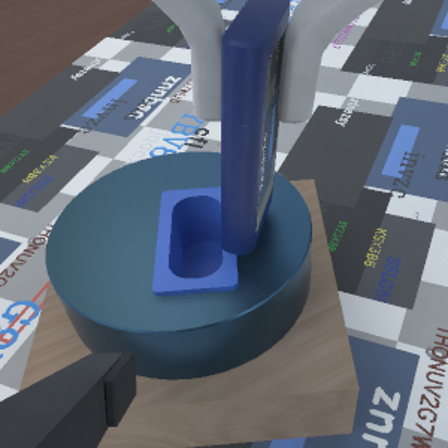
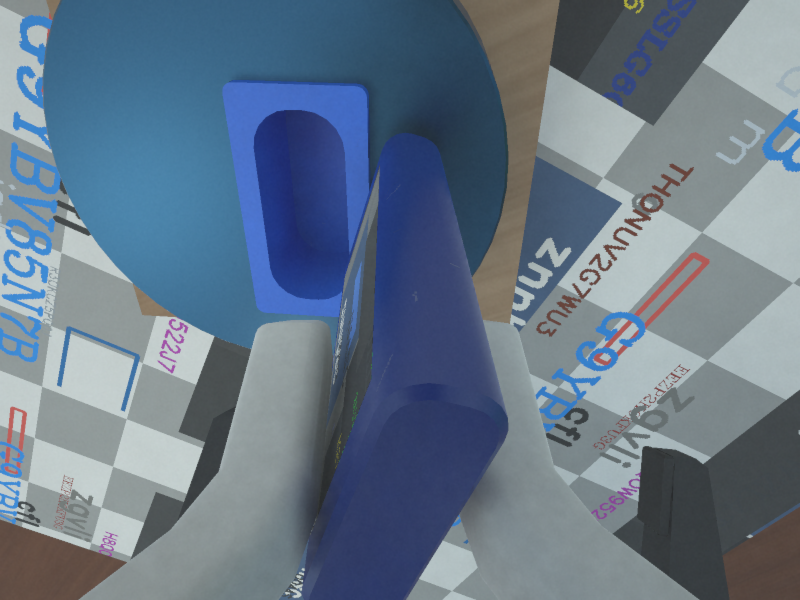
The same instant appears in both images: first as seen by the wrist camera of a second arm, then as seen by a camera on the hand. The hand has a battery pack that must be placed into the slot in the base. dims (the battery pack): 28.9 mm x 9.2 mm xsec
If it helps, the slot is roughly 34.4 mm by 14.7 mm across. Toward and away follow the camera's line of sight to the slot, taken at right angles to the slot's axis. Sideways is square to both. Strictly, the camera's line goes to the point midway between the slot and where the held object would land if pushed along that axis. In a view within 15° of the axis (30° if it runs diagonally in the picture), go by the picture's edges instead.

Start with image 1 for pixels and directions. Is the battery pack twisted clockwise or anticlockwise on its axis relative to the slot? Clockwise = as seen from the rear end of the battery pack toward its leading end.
clockwise
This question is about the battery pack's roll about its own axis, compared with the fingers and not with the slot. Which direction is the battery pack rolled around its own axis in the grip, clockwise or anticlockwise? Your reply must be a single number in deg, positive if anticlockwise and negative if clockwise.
-17
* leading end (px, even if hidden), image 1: (247, 221)
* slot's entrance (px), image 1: (196, 234)
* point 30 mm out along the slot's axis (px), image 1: (179, 142)
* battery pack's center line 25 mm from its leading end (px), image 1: (251, 145)
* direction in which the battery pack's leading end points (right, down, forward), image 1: [-0.07, 0.67, 0.74]
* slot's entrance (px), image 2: (304, 214)
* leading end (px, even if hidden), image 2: (389, 219)
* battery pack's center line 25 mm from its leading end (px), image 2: (390, 303)
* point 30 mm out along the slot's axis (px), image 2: (246, 313)
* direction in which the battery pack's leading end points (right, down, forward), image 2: [-0.02, -0.55, 0.84]
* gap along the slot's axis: 2.3 mm
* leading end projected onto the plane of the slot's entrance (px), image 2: (391, 213)
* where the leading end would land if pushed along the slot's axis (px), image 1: (248, 227)
